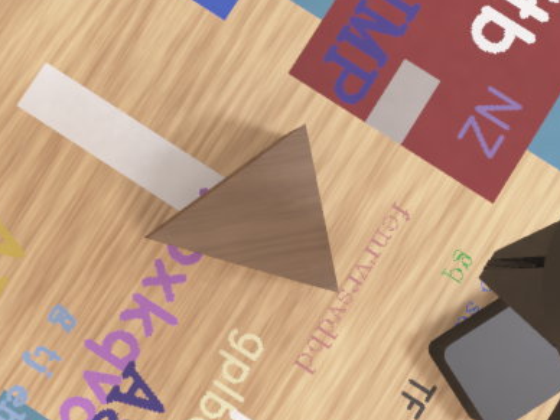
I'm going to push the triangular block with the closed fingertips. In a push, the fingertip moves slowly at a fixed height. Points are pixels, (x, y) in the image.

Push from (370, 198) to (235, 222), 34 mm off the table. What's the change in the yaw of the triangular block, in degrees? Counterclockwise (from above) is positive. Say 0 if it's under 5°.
0
